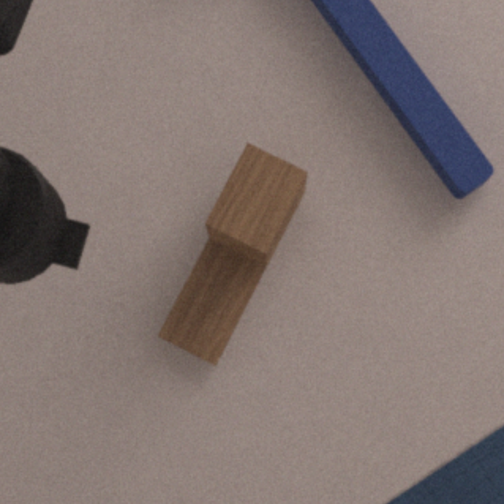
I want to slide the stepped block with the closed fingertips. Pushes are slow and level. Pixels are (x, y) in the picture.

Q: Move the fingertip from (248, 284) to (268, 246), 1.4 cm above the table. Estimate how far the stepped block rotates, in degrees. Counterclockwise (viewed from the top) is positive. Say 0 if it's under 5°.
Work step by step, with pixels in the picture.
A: In the picture, it goes mostly up.
The center of mass is at (248, 225).
The push's line passes right of the center of mass.
Pushing up, right of the center of mass, turns it counterclockwise.
Answer: 12
